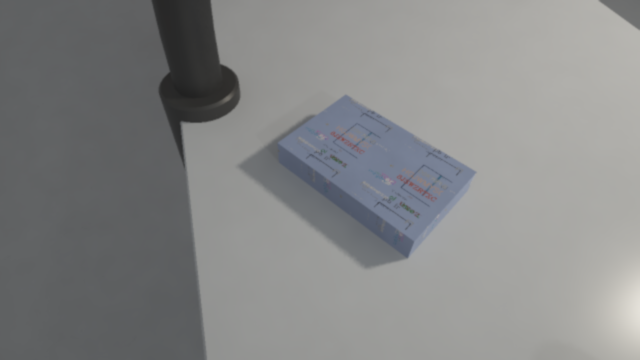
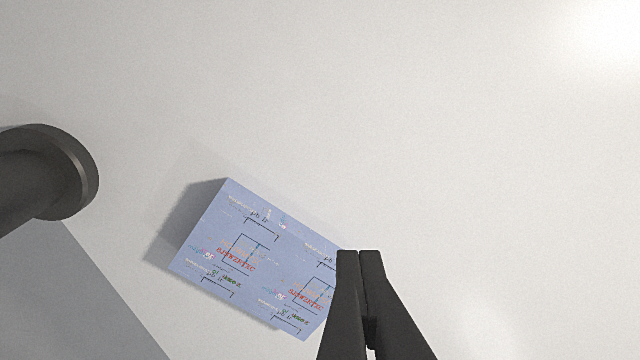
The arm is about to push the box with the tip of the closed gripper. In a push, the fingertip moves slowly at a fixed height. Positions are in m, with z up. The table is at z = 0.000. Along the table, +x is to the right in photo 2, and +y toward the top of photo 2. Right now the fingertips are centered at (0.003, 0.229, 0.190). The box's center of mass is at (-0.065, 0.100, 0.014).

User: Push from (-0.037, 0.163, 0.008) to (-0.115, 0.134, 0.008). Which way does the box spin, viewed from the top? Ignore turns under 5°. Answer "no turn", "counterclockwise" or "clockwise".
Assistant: counterclockwise
